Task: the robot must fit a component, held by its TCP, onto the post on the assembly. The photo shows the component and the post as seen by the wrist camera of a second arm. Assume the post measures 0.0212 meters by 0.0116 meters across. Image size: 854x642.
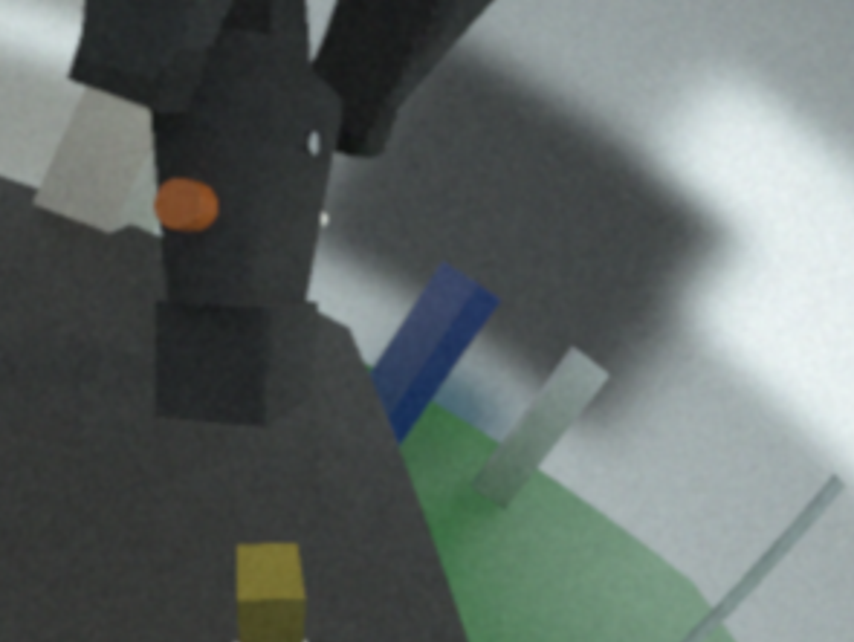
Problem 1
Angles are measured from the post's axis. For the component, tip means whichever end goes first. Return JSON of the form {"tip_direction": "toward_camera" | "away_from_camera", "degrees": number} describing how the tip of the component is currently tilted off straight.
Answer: {"tip_direction": "toward_camera", "degrees": 4}
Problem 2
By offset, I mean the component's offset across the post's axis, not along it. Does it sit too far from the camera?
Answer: Yes.
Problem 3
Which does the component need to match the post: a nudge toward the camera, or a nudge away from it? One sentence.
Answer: It needs a nudge toward the camera.
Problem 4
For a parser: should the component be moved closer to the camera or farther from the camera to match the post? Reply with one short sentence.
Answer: It should be moved closer to the camera.
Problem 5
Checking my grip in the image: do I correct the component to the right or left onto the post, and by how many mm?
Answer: Right, 4.5 mm
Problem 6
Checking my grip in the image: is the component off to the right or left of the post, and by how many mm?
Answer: Left, 4.5 mm
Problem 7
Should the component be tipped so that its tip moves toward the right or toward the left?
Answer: Its tip should move toward the right.
